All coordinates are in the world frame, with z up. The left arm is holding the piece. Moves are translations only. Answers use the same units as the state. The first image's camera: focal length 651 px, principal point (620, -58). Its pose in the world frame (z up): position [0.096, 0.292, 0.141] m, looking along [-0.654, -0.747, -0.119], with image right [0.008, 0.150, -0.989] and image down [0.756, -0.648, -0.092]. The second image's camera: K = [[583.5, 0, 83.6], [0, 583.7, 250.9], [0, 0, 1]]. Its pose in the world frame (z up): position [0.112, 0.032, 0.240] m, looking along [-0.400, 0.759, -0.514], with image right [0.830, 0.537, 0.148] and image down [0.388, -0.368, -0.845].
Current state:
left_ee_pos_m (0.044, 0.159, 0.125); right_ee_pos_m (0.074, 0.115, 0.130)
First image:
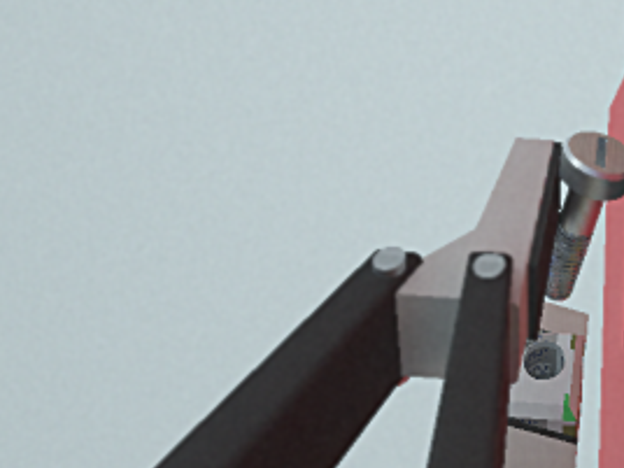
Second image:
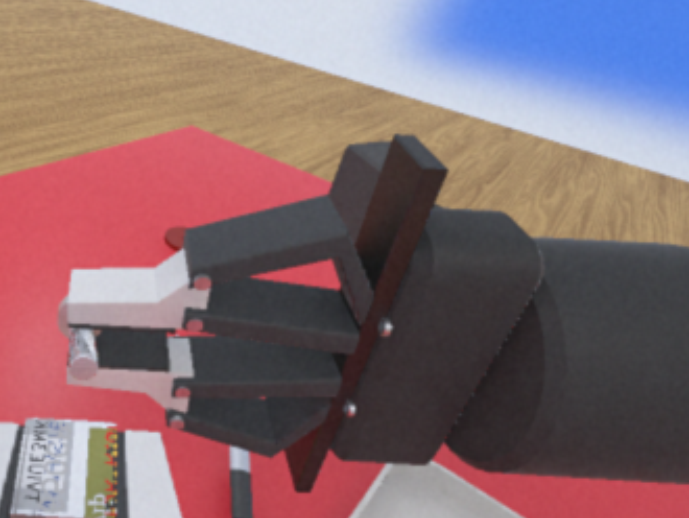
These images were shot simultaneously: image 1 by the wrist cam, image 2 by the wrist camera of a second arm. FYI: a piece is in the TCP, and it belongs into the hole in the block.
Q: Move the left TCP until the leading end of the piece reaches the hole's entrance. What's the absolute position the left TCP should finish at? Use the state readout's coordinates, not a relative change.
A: (0.054, 0.136, 0.125)
